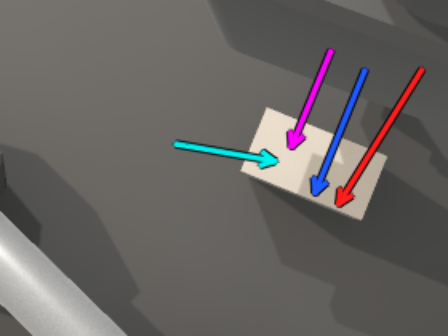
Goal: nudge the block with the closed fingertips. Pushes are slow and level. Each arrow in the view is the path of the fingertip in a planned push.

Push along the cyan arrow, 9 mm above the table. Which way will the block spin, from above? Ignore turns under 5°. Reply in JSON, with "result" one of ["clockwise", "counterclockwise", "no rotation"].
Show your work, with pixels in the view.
The push goes from [176, 144] to [274, 161].
In the view, it goes mostly right.
The center of mass is at [313, 166].
The push's line passes through the center of mass.
Pushing right, through the center of mass, slides it with almost no turn.
Answer: {"result": "no rotation"}
